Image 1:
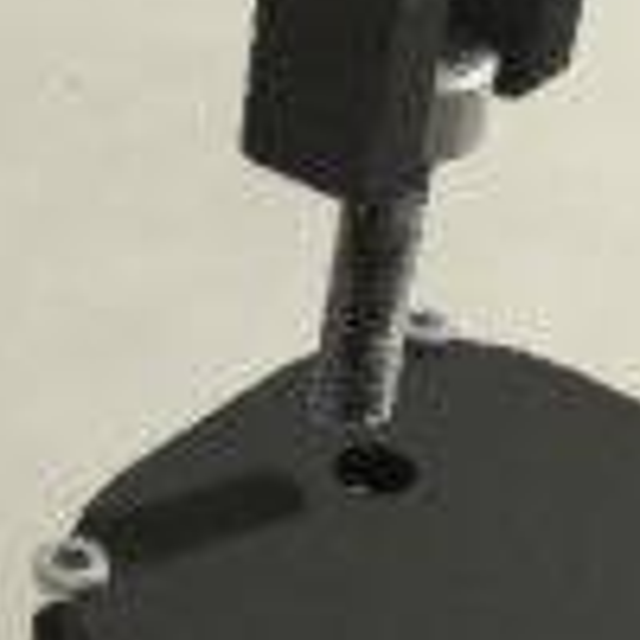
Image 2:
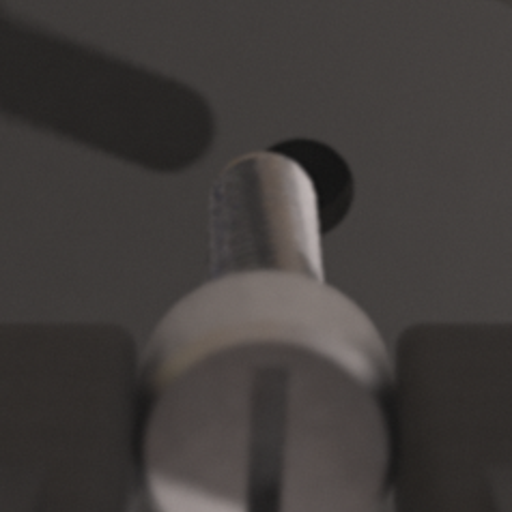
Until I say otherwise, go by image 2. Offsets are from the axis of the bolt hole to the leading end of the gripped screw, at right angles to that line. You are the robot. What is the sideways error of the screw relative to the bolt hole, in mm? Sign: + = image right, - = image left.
-2 mm
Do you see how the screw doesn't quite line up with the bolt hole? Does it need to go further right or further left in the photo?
It needs to go further right.
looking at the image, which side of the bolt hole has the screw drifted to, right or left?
left
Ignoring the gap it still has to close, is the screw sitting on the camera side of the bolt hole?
Yes
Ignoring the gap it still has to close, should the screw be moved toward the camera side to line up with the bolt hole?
No
